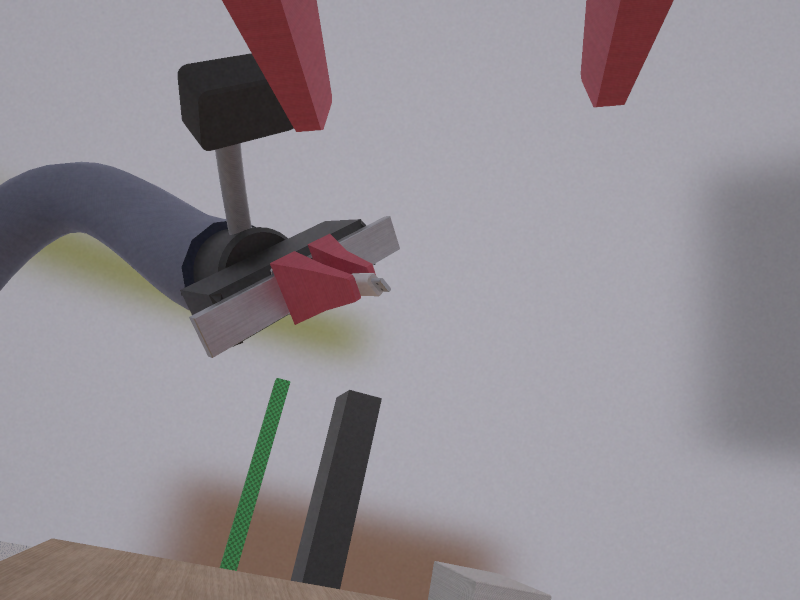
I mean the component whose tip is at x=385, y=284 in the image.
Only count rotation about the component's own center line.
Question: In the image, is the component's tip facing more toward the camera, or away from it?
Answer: toward
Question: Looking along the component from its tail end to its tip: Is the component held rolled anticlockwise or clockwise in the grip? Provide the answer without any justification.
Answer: clockwise
